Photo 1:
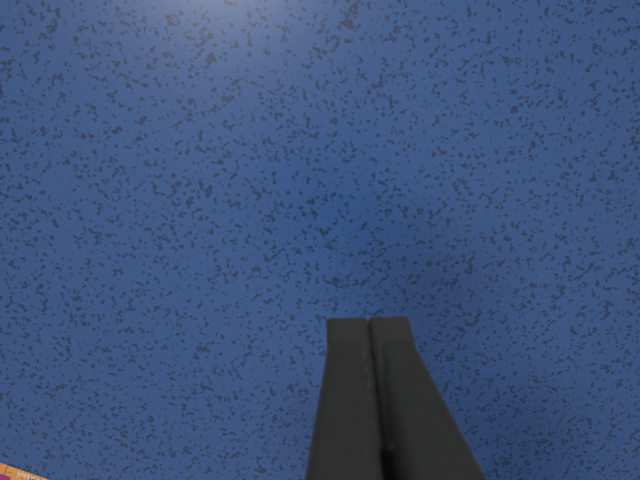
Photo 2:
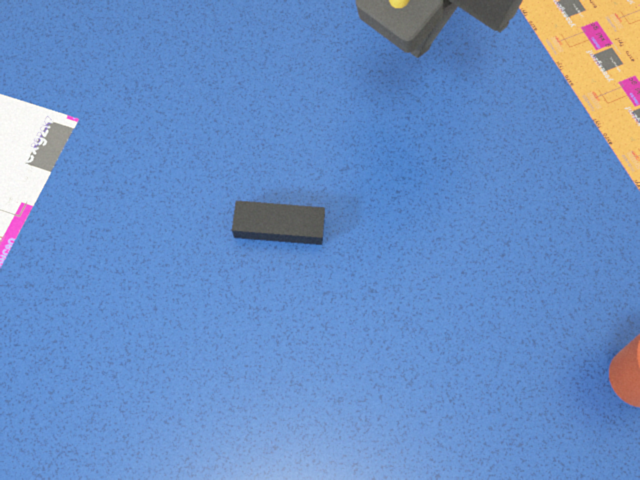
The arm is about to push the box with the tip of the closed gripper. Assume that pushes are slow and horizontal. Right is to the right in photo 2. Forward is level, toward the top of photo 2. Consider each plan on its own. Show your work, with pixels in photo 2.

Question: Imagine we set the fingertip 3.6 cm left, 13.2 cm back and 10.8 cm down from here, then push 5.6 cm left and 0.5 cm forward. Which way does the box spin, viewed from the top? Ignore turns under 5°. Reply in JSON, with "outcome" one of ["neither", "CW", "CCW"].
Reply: Center of mass: (279, 222)
Path: (369, 230) to (312, 225)
The line of the push goes through the center of mass.
That leaves almost no lever to turn it.
Answer: {"outcome": "neither"}

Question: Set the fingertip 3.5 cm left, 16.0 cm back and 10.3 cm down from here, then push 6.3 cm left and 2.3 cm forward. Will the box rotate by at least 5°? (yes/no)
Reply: Center of mass: (279, 222)
Path: (372, 256) to (305, 233)
Looking along the push, its line passes 0.3 cm left of the center of mass.
That leaves almost no lever to turn it.
Answer: no

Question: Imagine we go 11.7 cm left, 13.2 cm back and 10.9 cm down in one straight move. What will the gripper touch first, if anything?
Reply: Path of the gripper's tip: (415, 48) to (286, 230)
Height above the table: 11.8 cm to 0.9 cm
After 17.9 cm, a finger hits the box at (315, 206).
Answer: The box

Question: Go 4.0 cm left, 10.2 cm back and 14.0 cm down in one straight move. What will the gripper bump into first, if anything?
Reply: Path of the gripper's tip: (415, 48) to (362, 214)
Height above the table: 11.8 cm to -2.2 cm
After 14.7 cm, a finger hits the table at (377, 184).
Answer: The table

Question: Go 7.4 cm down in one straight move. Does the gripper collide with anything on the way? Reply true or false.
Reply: Path of the gripper's tip: (415, 48) to (405, 94)
Height above the table: 11.8 cm to 4.4 cm
Nothing is in the way.
Answer: false
